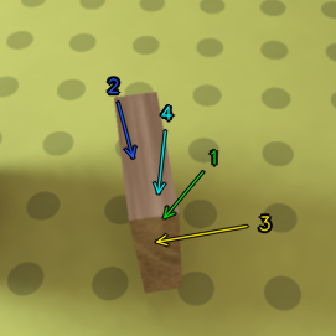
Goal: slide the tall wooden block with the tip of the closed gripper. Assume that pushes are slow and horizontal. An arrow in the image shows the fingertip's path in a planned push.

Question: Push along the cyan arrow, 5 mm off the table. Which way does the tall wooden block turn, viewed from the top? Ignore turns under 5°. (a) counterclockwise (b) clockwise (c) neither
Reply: c
